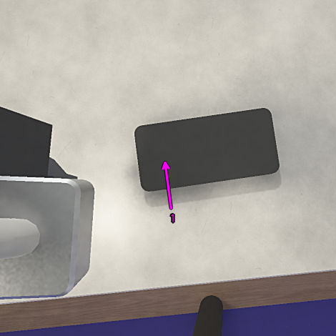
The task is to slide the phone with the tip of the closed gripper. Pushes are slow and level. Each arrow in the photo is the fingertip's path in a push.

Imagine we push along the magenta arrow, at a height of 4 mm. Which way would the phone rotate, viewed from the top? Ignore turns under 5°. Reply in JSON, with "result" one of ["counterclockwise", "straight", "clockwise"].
{"result": "clockwise"}
